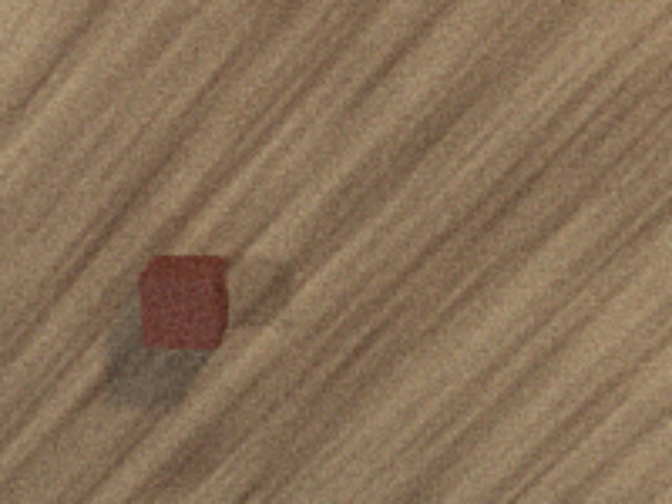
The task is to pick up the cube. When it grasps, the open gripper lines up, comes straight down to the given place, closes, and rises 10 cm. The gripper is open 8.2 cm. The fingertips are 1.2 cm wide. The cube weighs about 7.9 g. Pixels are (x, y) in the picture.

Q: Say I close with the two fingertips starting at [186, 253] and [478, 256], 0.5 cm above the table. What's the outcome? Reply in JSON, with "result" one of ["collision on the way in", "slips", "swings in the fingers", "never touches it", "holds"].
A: {"result": "collision on the way in"}
